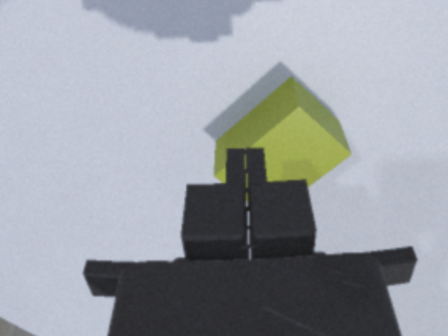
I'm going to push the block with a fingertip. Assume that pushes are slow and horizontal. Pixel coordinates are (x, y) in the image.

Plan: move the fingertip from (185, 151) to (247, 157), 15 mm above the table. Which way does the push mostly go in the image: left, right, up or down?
right

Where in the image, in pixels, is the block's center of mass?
(280, 147)

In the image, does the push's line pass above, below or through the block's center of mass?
Below it

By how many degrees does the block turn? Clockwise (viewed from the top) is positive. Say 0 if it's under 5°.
-13
